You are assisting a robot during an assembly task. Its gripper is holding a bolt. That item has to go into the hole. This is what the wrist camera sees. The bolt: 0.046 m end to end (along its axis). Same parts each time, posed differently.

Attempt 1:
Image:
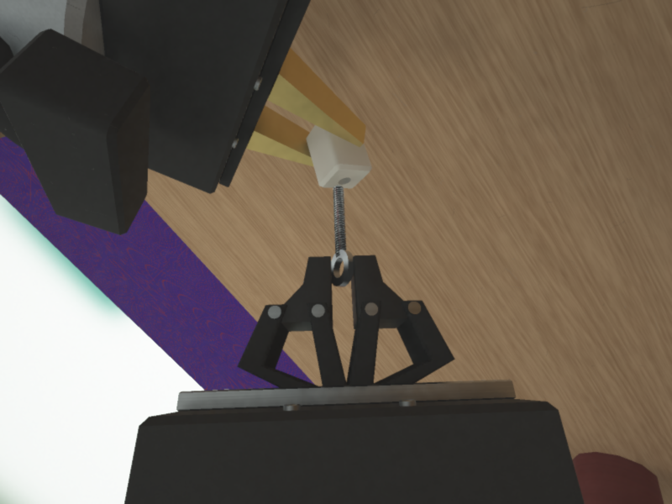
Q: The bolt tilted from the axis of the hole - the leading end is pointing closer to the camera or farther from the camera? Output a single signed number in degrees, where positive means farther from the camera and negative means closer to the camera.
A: 10.3

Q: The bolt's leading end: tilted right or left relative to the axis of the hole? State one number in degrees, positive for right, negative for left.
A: 11.6

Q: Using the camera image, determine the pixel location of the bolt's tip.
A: (338, 188)

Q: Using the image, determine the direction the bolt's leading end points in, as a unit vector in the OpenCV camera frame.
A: [-0.03, -0.92, 0.39]

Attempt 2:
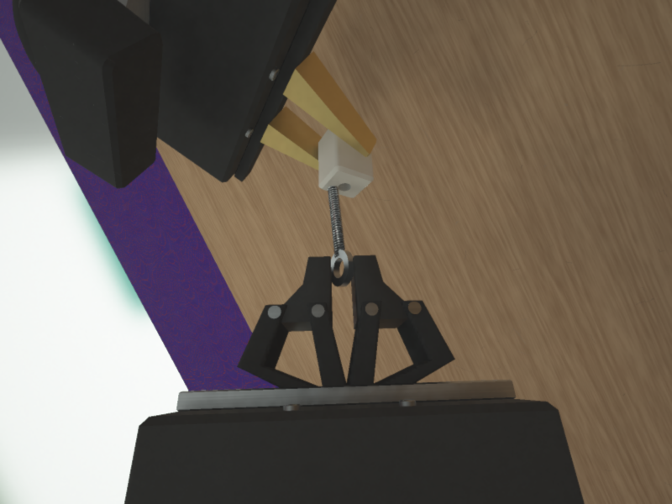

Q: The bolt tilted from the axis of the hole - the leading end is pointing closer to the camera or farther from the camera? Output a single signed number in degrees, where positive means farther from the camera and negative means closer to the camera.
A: -0.2

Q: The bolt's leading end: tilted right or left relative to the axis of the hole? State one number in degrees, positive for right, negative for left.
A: -3.7

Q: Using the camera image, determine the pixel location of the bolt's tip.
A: (332, 188)

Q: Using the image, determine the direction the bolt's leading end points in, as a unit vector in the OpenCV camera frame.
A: [-0.10, -0.92, 0.39]

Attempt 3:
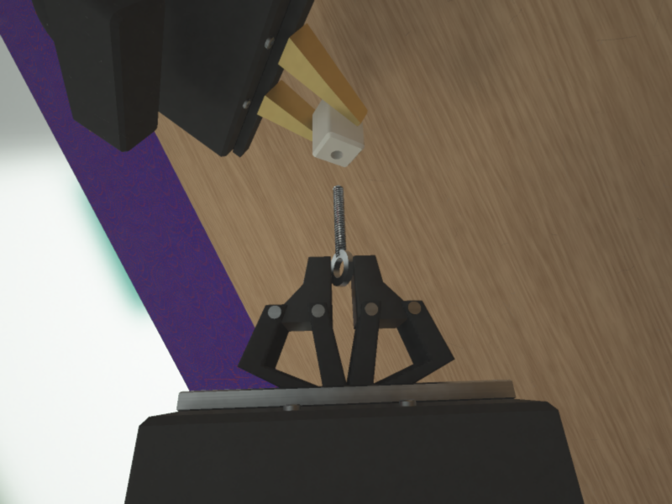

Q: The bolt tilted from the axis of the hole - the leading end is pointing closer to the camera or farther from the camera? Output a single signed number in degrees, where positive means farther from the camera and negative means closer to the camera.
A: -0.1

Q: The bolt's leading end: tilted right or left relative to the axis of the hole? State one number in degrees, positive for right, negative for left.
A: -0.1

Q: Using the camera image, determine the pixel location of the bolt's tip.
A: (338, 188)

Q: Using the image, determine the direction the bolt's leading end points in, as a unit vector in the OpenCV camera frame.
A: [-0.03, -0.92, 0.39]

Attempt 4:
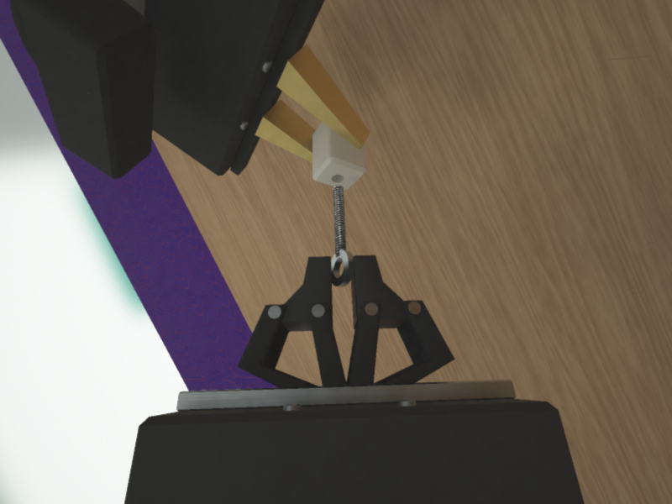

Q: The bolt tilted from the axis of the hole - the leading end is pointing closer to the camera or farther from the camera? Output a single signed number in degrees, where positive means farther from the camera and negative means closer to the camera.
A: 0.0

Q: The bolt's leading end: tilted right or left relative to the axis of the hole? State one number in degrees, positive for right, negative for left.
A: 0.0

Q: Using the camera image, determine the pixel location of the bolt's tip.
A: (338, 188)

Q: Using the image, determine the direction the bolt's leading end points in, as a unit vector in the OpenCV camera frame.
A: [-0.03, -0.92, 0.39]

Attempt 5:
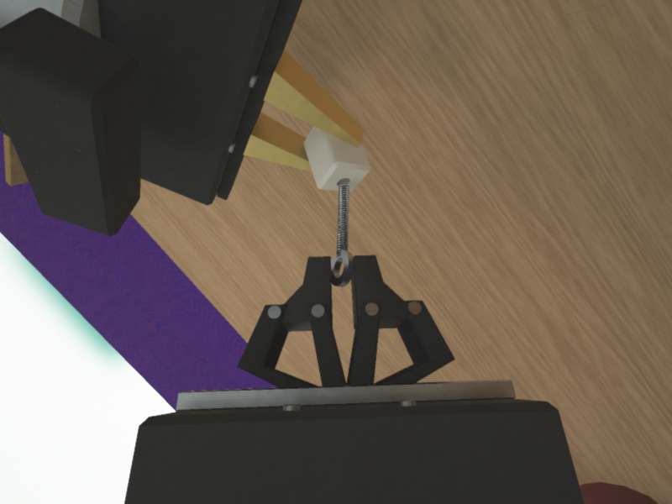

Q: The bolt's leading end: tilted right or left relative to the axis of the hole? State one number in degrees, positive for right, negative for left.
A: 18.1

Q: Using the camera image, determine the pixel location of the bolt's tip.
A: (344, 186)

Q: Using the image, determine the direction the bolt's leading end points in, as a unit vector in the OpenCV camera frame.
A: [0.03, -0.93, 0.36]

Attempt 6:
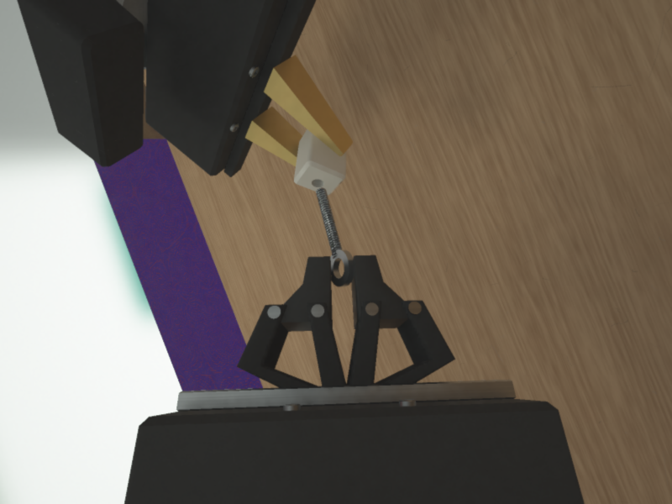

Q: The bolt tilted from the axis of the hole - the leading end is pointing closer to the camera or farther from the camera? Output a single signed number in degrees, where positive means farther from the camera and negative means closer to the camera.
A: -0.6

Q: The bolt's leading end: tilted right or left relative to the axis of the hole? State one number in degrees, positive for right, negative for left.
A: -16.9

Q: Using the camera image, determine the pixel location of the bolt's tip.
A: (320, 190)

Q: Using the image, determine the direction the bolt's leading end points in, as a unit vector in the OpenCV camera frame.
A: [-0.24, -0.89, 0.40]

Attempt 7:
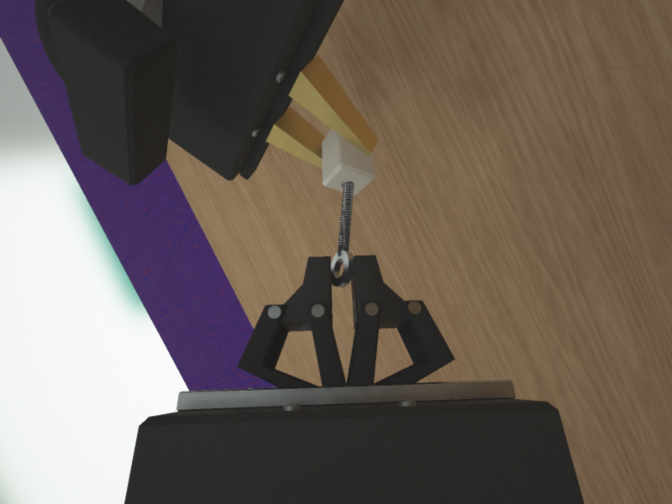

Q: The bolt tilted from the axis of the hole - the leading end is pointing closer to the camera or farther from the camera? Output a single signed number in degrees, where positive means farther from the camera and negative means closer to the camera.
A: -6.8

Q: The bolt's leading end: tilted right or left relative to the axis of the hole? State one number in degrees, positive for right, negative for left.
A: 7.3

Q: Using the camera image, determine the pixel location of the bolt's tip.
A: (348, 183)

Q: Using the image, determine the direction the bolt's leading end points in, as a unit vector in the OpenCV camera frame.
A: [0.09, -0.96, 0.27]

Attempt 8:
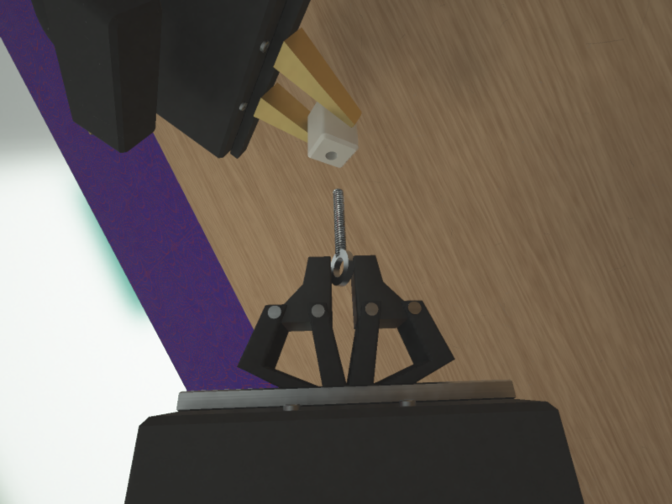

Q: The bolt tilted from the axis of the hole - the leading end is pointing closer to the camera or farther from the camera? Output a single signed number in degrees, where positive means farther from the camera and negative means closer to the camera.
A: 3.6

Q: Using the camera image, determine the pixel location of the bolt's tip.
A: (338, 191)

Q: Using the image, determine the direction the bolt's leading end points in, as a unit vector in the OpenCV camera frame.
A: [-0.03, -0.89, 0.46]
